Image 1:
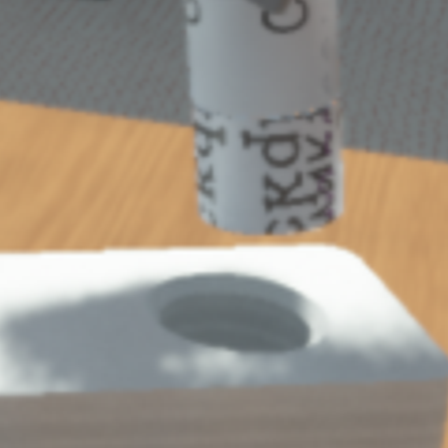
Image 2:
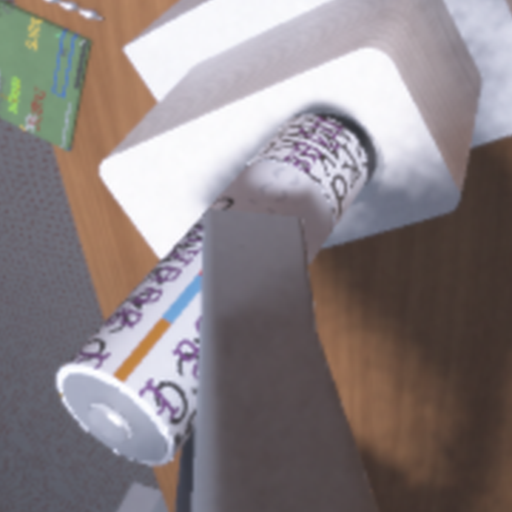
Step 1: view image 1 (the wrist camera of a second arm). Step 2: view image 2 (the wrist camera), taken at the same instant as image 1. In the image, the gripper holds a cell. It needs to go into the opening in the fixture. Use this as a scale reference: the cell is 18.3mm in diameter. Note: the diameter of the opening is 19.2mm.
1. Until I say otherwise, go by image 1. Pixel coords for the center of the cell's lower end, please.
(270, 210)
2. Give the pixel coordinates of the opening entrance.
(236, 311)
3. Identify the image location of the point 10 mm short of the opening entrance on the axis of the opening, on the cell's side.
(244, 240)
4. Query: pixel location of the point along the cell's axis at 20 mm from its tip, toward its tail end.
(263, 65)
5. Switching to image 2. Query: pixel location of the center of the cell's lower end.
(321, 157)
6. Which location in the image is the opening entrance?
(328, 159)
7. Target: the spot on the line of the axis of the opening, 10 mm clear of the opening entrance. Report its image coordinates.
(314, 187)
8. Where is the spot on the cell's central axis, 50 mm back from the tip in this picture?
(174, 342)
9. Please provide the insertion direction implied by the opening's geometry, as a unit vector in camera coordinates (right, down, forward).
[0.36, -0.56, 0.74]
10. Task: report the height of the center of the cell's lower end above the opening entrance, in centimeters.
1.14 cm
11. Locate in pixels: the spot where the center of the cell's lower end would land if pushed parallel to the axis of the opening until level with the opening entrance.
(337, 127)
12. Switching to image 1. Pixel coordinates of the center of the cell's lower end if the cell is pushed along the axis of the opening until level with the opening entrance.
(261, 289)
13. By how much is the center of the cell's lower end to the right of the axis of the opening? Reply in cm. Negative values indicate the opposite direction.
0.28
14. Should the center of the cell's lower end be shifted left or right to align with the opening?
Left
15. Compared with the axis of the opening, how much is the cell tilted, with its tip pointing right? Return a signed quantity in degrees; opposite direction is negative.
8
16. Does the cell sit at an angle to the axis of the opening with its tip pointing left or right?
Right
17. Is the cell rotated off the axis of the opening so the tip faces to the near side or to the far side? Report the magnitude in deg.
0°
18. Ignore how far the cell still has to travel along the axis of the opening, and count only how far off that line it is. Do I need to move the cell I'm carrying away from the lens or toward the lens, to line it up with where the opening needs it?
I need to move it toward the lens.
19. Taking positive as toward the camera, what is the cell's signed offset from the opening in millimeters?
-7.5 mm
